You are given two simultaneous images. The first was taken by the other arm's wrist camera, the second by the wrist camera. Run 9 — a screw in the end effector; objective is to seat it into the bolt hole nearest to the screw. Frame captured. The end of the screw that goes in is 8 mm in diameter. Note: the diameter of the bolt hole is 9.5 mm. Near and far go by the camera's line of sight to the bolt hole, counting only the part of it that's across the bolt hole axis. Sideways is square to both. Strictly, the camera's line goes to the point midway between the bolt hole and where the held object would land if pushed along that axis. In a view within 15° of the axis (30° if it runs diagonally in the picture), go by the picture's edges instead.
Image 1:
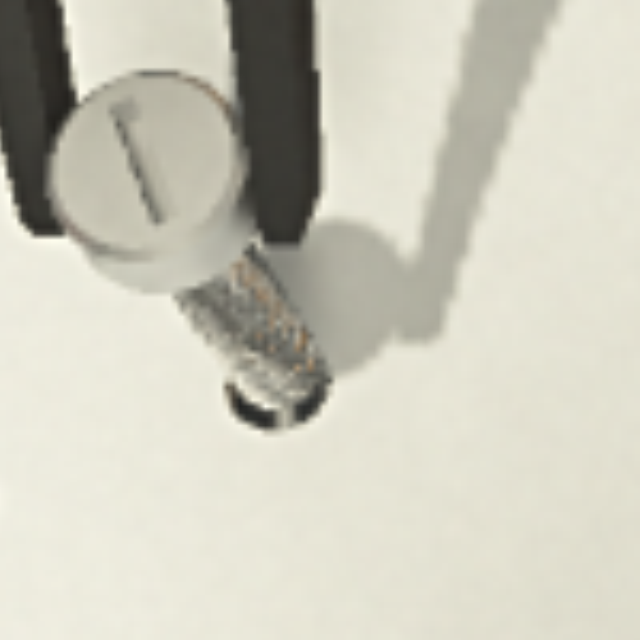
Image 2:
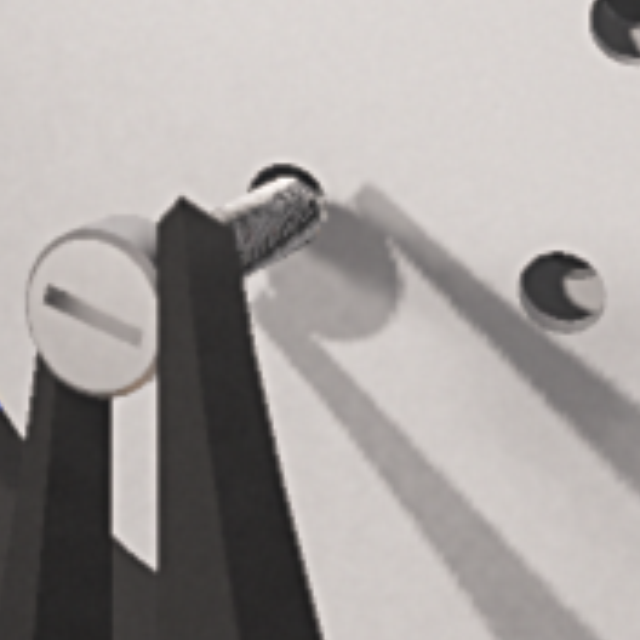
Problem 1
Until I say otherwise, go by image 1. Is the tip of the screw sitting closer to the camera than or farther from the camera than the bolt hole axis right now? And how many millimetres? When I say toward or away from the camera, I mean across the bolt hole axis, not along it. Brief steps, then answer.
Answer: Image 1: leading end at (278, 368), bolt hole at (278, 384)
Image 2: leading end at (292, 212), bolt hole at (286, 202)
Let g be the gap along the axis, d the offset away from image 1's camera, and s the offset to the right in image 1
s ≈ 0.4 mm
In image 1 it looks 1.3 mm out along the axis: 0.53 g + 0.85 d = 1.3
In image 2 it looks 0.5 mm out along the axis: 0.43 g - 0.28 d + 0.86 s = 0.5
Solving: g = 1.0 mm, d = 0.9 mm
Final answer: 0.9 mm farther
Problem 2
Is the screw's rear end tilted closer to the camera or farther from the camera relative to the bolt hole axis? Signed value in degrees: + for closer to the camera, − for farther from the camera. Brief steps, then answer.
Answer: If it were straight, the screw would be seen about 33° from end-on
It's seen about 23° from end-on
Its rear end leans 33 - 23 = 10° closer to the camera, so its leading end points farther from the camera
Final answer: 10
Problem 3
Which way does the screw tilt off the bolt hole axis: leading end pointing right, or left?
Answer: Right
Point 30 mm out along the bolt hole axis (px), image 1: (212, 191)
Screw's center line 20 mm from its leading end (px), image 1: (225, 288)
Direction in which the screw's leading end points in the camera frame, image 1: [0.01, 0.38, 0.93]
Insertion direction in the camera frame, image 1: [-0.01, 0.56, 0.83]
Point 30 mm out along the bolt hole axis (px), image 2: (212, 310)
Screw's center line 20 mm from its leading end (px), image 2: (218, 250)
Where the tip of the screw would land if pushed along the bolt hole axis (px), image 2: (294, 209)
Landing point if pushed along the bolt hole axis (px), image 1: (279, 373)
